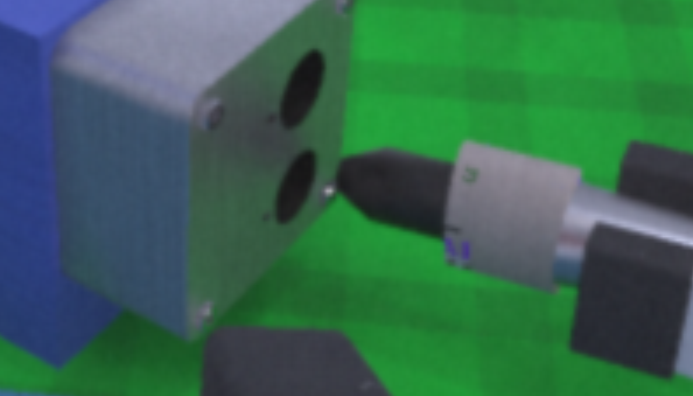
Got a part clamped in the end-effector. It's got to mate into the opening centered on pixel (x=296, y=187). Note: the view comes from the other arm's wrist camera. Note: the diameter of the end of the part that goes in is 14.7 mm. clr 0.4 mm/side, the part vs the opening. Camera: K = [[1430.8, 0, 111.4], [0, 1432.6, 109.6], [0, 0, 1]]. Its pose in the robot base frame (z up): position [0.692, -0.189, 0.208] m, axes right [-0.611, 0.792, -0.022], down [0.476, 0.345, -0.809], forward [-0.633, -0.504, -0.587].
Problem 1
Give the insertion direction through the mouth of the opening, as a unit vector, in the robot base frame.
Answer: [0.00, -1.00, 0.00]
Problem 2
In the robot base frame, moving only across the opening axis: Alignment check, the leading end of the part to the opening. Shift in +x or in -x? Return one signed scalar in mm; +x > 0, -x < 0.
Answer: 8
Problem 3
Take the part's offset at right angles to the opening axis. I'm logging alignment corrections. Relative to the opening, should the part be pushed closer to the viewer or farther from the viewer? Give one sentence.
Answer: It should be pushed closer to the viewer.
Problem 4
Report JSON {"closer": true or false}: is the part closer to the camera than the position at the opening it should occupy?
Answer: {"closer": false}
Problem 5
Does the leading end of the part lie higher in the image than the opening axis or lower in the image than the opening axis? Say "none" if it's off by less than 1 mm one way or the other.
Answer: Higher
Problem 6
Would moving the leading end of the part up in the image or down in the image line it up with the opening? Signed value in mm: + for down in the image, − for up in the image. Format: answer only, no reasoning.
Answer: 6
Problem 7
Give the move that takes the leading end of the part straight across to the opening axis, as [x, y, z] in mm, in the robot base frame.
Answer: [8.2, 0.0, -0.4]
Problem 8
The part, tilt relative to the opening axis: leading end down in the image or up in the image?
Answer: Down
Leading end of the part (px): [341, 173]
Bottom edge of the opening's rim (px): [280, 224]
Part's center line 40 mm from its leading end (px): [549, 228]
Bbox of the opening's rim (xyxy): [274, 149, 317, 224]
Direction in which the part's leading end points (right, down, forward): [-0.87, -0.23, 0.43]
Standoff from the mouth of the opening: 5 mm
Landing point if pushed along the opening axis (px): [318, 164]
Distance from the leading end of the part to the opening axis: 8 mm
